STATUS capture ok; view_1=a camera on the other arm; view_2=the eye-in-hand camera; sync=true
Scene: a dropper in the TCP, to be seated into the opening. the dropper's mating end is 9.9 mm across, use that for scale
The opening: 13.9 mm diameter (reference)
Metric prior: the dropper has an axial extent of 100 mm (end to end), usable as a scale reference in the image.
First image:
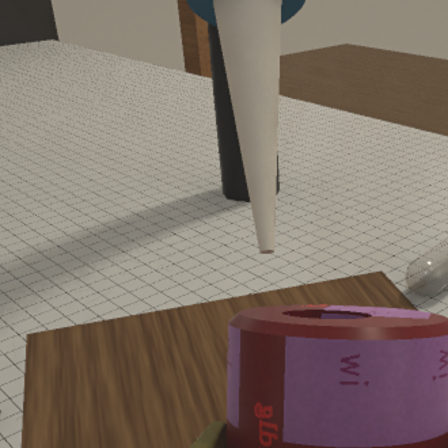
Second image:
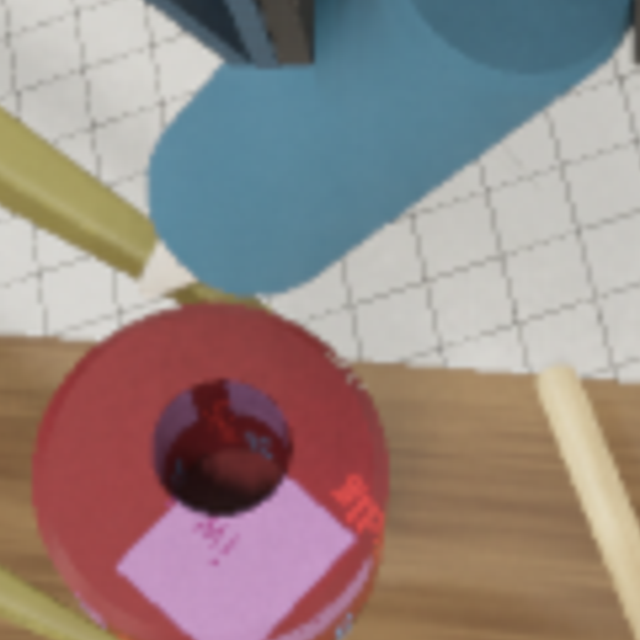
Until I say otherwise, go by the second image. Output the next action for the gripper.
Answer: Tilt the dropper's tail end 17 deg left, pivoting on its tip. Move the dropper 7 mm right and 14 mm toward the bottom of the picture. Then guide it straight in.
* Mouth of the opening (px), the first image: (326, 314)
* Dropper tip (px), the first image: (267, 252)
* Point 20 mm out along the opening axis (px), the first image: (330, 183)
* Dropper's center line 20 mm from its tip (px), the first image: (256, 114)
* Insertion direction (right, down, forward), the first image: [-0.03, 1.00, 0.08]
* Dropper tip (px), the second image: (147, 288)
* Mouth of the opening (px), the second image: (221, 448)
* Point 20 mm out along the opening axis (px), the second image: (212, 407)
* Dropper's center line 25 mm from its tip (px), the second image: (211, 229)
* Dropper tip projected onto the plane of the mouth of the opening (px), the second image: (154, 311)
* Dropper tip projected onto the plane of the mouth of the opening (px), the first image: (265, 322)
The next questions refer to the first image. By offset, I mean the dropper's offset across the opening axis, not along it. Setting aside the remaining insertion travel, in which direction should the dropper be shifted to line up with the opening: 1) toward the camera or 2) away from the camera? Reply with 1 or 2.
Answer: 2
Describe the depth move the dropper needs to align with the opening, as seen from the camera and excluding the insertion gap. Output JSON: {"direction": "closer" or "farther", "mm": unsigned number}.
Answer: {"direction": "farther", "mm": 13}
